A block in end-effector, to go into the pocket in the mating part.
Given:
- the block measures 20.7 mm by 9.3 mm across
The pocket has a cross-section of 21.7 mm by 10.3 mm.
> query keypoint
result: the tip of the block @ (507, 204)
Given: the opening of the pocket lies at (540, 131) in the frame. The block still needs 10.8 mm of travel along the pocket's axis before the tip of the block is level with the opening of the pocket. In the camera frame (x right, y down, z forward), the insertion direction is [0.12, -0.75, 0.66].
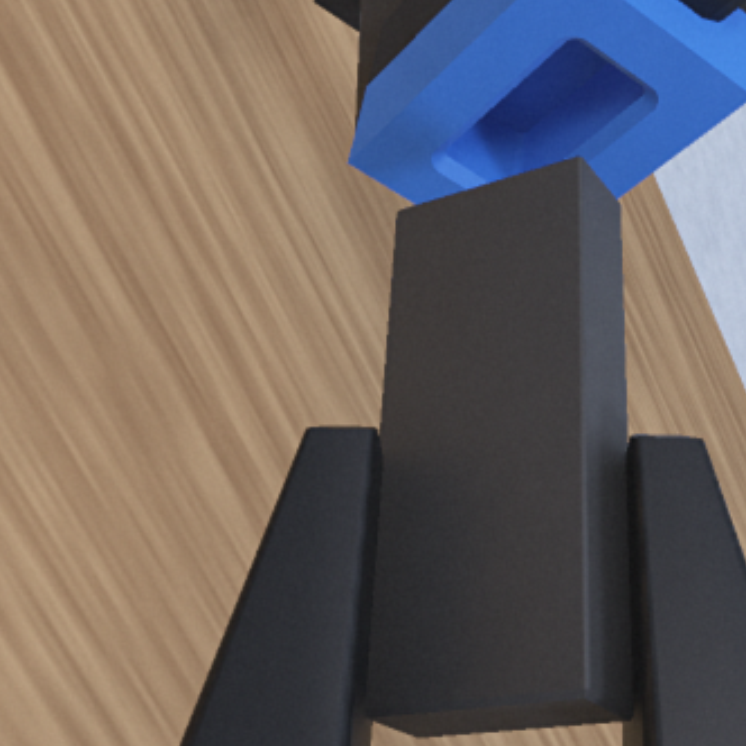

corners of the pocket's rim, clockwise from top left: (440, 161), (571, 44), (648, 99), (513, 207)
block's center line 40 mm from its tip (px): (498, 601)
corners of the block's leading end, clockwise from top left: (402, 208), (578, 155), (615, 199), (444, 247)
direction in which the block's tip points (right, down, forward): [0.04, -0.85, 0.52]
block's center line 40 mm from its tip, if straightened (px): (460, 564)
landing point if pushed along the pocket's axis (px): (517, 130)
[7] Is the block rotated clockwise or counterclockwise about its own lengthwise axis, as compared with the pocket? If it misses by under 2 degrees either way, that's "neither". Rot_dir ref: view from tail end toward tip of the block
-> clockwise
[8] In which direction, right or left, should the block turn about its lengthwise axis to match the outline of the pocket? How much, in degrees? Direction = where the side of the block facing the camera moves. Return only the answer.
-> left, 23.3 degrees
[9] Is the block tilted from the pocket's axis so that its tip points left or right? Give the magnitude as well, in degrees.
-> left, 4.9 degrees
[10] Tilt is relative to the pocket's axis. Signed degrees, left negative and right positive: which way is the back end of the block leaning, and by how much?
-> +4.9°
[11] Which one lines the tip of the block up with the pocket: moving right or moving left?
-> right
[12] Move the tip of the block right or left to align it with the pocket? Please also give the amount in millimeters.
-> right, 2 mm
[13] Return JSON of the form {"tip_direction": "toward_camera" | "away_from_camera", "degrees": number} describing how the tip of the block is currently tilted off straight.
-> {"tip_direction": "toward_camera", "degrees": 9.9}
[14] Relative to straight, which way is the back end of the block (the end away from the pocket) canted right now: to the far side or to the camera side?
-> Far side
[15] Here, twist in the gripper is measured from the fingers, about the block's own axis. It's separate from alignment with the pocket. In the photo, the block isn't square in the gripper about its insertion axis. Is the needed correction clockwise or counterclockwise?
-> Clockwise
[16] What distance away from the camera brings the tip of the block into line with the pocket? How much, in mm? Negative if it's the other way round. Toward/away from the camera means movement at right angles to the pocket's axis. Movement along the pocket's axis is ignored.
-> 0
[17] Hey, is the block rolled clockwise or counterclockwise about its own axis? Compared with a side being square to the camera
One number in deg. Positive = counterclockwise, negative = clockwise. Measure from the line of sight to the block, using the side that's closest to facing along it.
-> +29.2
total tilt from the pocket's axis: 11.0 degrees
